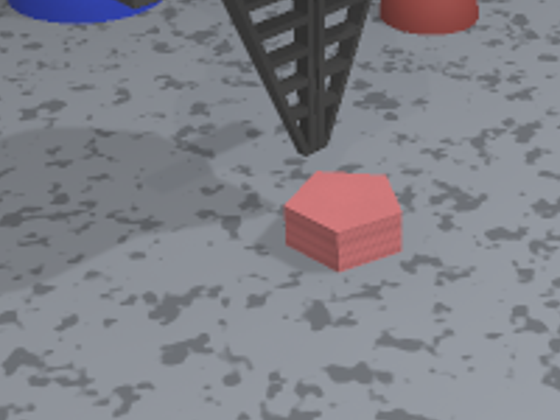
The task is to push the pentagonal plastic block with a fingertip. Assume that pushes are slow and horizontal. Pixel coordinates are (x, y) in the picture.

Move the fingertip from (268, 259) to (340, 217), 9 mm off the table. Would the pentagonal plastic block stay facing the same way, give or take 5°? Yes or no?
Yes
